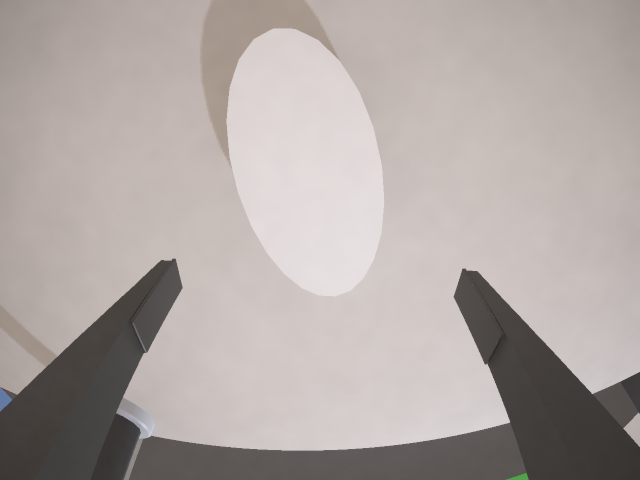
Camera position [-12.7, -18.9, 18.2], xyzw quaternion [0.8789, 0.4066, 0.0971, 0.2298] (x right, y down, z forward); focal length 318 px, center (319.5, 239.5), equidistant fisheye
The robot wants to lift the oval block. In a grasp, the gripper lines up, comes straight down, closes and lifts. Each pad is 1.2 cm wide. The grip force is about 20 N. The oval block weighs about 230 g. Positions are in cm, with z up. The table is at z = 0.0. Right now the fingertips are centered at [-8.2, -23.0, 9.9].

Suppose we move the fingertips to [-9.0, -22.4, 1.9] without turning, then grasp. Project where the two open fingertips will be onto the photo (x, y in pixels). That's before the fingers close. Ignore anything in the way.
[231, 173] and [406, 179]

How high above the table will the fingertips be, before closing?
1.9 cm

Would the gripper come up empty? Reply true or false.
false

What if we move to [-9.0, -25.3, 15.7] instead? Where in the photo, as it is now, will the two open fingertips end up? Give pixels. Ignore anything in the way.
[54, 413] and [424, 466]
